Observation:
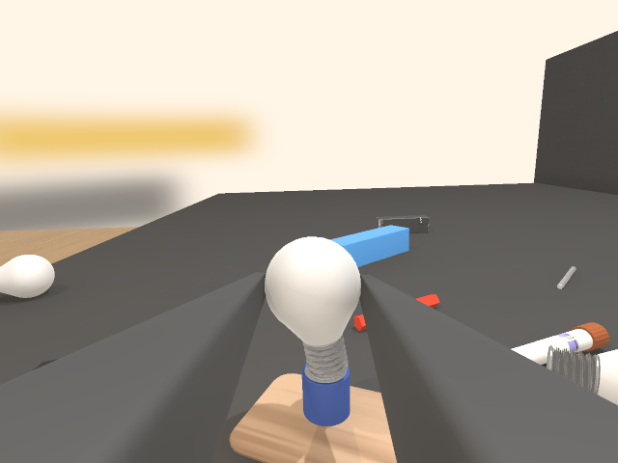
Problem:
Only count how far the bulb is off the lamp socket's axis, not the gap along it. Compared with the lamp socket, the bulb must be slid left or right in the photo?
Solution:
Left
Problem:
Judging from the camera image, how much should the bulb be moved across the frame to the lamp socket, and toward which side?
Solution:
1 mm toward the left
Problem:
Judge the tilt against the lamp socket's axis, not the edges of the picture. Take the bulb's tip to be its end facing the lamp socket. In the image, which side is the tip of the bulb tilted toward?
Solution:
Right
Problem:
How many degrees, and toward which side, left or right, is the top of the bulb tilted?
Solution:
8 degrees, left
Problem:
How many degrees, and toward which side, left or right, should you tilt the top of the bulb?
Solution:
8 degrees, right
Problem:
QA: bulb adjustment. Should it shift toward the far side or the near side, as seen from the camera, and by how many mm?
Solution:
Far side, 4 mm
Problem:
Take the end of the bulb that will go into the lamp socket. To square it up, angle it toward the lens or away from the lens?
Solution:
Toward the lens
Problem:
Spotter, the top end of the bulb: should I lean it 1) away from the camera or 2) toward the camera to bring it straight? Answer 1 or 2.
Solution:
1
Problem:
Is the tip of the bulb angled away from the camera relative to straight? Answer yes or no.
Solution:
yes
